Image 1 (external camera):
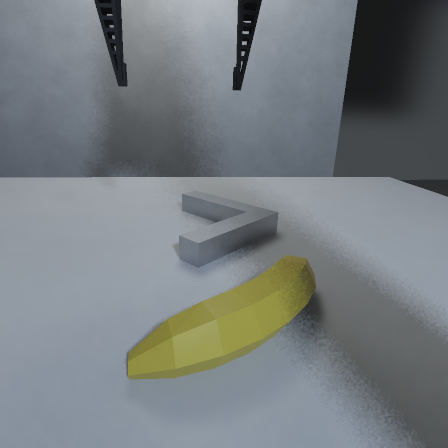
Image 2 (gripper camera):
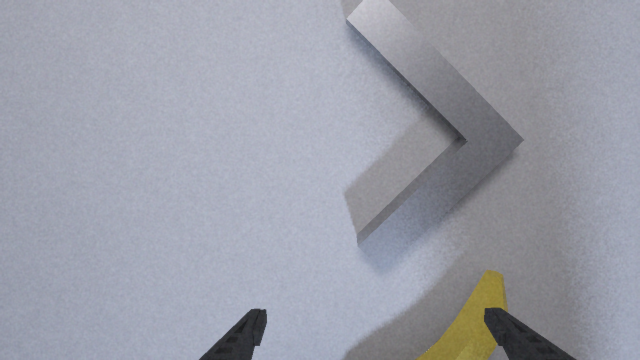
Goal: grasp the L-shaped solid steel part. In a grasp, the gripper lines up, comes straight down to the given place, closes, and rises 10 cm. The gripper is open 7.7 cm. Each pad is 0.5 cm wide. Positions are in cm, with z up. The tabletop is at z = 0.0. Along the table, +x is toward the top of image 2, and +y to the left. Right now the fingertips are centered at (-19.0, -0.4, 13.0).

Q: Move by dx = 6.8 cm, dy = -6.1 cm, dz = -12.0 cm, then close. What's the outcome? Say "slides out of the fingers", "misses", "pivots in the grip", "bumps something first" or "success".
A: pivots in the grip
